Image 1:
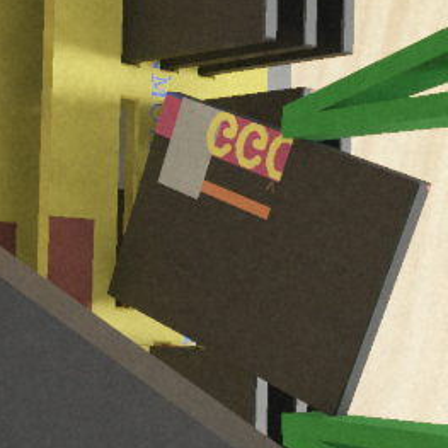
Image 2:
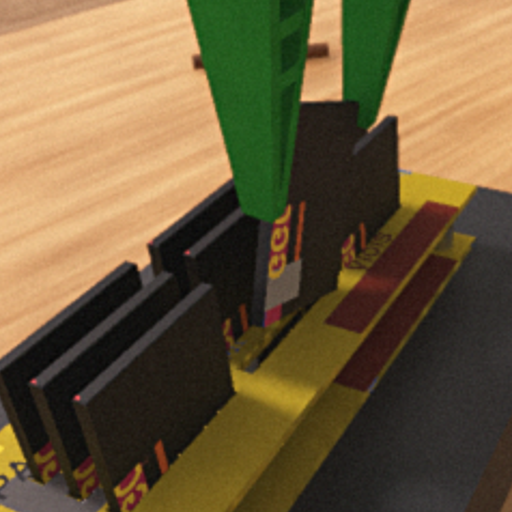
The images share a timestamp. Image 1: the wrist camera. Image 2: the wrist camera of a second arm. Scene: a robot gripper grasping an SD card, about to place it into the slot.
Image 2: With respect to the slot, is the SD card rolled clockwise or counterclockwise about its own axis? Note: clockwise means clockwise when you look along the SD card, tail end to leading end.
counterclockwise
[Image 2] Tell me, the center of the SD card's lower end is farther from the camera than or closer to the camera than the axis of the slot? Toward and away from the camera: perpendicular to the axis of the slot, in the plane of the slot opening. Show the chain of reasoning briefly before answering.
Image 2: leading end at [297, 306], slot at [287, 322]
Image 1: leading end at [141, 194], slot at [127, 203]
Let g be the gap along the axis, d the offset away from image 2's camera, and s the offset to the right in image 2
s ≈ 1.8 mm
In image 2 it looks 2.3 mm out along the axis: 0.78 g + 0.63 d - 0.01 s = 2.3
In image 1 it looks -0.9 mm across the axis (down is positive): 0.87 d + 0.5 s = -0.9
Solving: g = 4.6 mm, d = -2.1 mm
Final answer: closer
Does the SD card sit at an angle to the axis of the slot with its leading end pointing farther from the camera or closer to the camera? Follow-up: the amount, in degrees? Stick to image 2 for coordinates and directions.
closer, 18°
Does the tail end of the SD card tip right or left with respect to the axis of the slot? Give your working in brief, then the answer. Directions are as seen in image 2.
Leading end at [297, 306]
30 mm back along its center line: [317, 115]
If it were straight, that would be at [276, 133]
The difference has a component of 44.9 px right
At about 7.08 px/mm, that's 44.9 / 7.08 = 6.3 mm
Its tail end leans asin(6.3 / 30) = 12° that way, so its leading end points left
Final answer: right
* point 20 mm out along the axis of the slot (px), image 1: [273, 194]
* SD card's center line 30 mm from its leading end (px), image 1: [364, 296]
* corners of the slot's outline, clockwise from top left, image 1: [122, 97], [137, 99], [131, 308], [116, 307]
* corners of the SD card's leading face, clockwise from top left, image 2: [250, 325], [326, 287], [337, 290], [263, 329]
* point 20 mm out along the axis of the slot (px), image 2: [274, 218]
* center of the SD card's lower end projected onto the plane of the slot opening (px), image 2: [300, 329]
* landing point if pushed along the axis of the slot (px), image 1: [110, 196]
